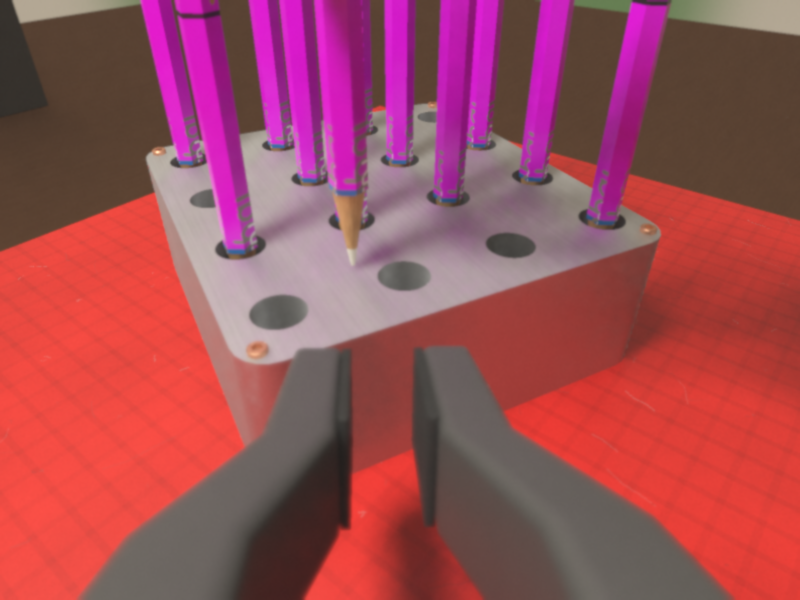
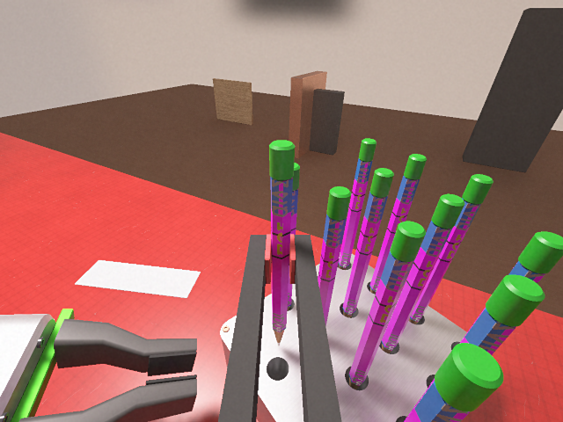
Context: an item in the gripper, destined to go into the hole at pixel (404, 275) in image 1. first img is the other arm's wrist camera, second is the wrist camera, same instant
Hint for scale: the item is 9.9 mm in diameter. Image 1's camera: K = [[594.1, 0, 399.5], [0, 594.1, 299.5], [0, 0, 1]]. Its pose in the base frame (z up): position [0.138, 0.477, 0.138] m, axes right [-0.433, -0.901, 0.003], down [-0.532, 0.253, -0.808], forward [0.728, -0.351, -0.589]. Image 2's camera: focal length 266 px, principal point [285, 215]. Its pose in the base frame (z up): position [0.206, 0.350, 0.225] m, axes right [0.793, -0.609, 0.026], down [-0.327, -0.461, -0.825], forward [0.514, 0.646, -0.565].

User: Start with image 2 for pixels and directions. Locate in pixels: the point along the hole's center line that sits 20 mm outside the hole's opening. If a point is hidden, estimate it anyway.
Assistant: [278, 351]
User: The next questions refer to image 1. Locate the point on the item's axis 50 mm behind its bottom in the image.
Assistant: [342, 76]
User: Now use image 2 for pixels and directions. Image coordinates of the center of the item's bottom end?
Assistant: [278, 345]
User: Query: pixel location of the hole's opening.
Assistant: [277, 368]
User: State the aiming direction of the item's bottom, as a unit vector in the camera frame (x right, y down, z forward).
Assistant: [-0.02, 0.83, 0.56]
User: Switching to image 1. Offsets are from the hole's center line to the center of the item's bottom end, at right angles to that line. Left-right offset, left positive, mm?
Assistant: 13.9 mm
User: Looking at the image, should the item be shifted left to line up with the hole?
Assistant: No
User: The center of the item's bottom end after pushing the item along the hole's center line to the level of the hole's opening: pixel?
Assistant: [353, 268]
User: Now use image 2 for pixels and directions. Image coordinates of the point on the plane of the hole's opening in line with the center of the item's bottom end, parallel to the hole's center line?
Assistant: [278, 346]
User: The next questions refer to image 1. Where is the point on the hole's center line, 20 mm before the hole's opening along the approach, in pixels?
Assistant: [404, 209]
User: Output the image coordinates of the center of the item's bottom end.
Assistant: [353, 264]
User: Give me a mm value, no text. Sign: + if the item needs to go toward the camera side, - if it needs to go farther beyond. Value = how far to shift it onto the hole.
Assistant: 3.9
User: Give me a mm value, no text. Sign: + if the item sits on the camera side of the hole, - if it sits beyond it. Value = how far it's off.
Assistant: -3.9
